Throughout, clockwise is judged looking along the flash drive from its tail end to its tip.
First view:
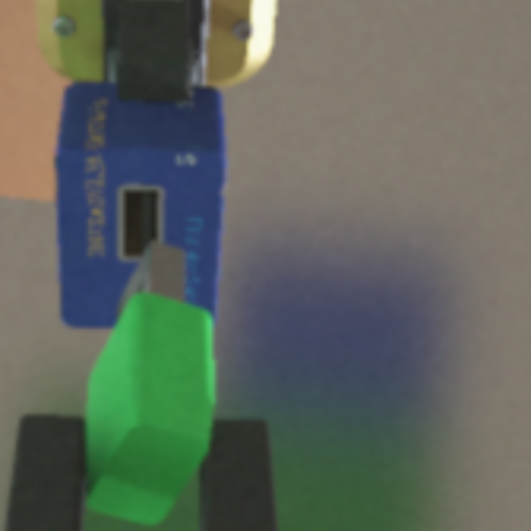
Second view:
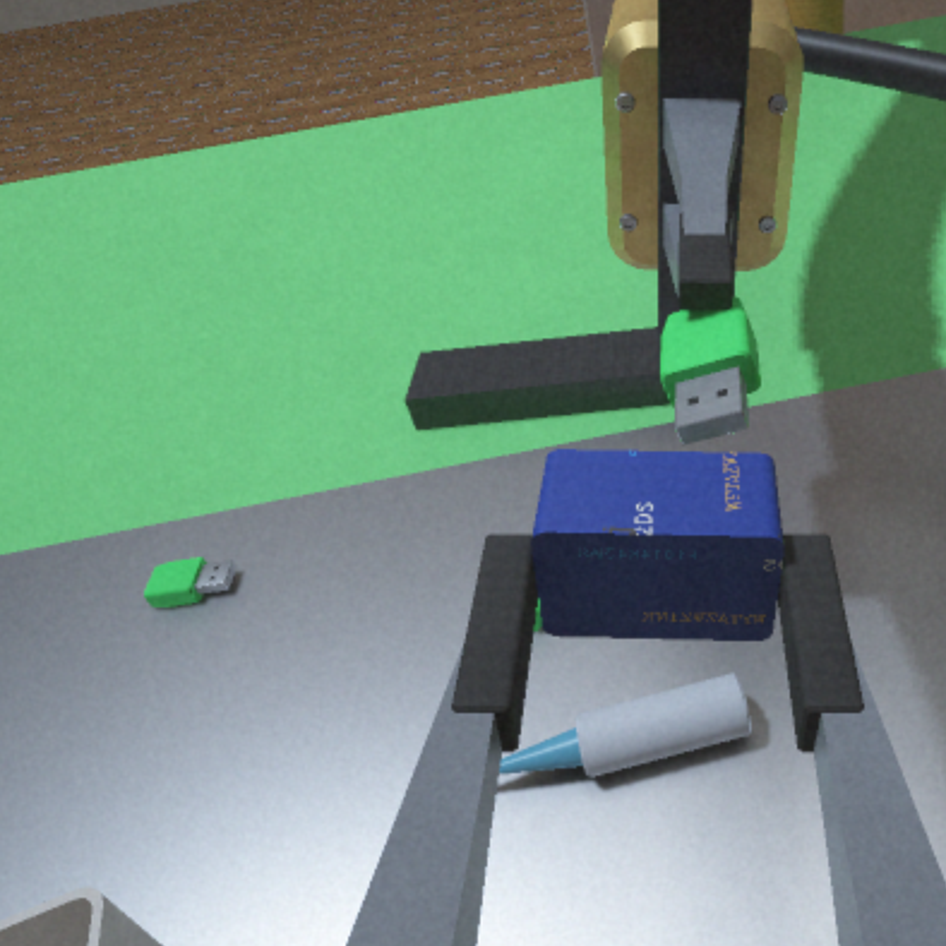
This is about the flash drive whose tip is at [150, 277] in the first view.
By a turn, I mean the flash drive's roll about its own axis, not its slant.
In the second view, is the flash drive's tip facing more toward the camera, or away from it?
toward

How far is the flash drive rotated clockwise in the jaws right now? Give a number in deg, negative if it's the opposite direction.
20.6
